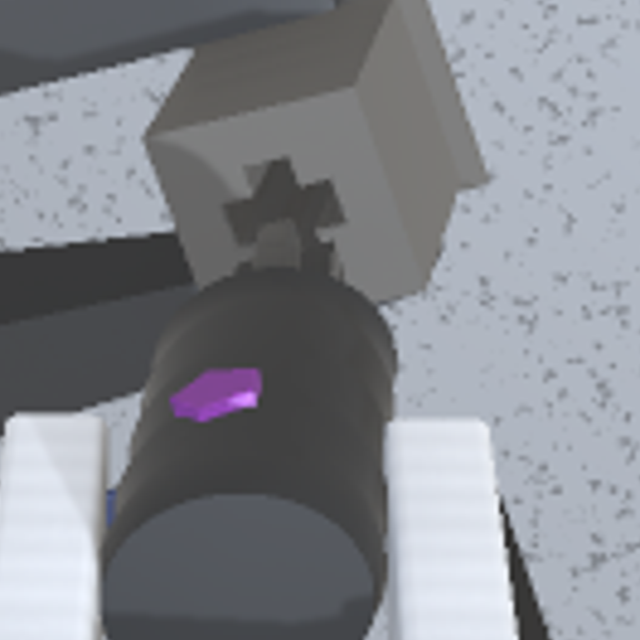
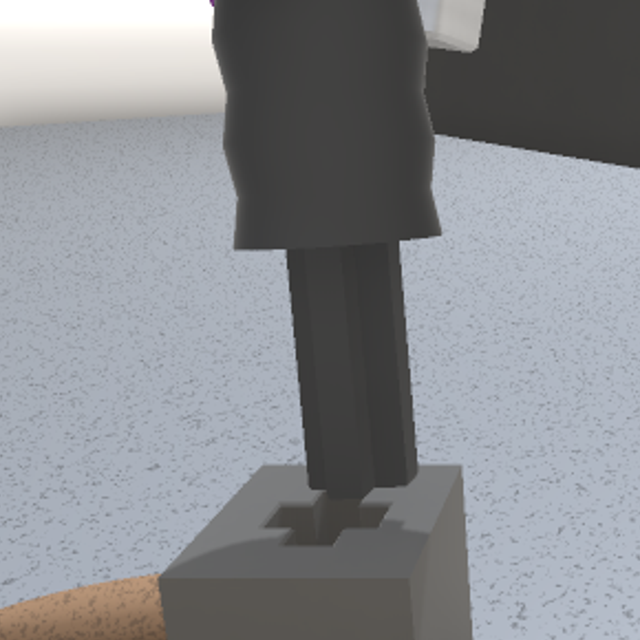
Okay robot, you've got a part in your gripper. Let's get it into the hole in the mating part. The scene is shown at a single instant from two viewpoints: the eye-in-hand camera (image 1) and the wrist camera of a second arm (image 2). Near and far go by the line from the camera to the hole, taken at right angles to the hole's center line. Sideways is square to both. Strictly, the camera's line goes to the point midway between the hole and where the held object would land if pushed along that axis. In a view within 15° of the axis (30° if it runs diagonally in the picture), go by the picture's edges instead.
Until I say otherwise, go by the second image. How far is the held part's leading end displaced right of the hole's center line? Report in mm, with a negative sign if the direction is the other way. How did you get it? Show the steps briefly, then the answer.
Tip at (364, 483), hole at (327, 515)
Gap along the axis ≈ 2.6 mm
Pushed straight in, it lands at (367, 514)
Its miss has a component of 40.3 px right
Scale that way ≈ 13.97 px/mm
Offset = 40.3 / 13.97 = 2.9 mm
So: 2.9

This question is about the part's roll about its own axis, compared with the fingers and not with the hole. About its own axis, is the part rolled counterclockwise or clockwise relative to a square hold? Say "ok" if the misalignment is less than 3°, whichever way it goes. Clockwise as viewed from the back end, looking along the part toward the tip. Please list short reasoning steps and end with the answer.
Across its tip, its midline runs from (316, 485) to (413, 481)
Square in the fingers, that would run from (323, 480) to (407, 486)
So it's rolled about 16° counterclockwise
So: counterclockwise

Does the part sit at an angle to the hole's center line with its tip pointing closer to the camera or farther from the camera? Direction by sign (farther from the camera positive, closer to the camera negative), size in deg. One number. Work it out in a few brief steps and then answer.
If it were straight, the part would be seen about 64° from end-on
It's seen about 74° from end-on
Its back end leans 74 - 64 = 10° farther from the camera, so its tip points closer to the camera
So: -10
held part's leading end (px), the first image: (290, 266)
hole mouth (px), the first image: (283, 214)
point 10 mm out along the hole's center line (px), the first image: (255, 275)
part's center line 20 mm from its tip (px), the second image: (340, 218)
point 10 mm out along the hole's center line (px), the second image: (314, 392)
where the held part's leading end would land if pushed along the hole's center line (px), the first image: (297, 250)
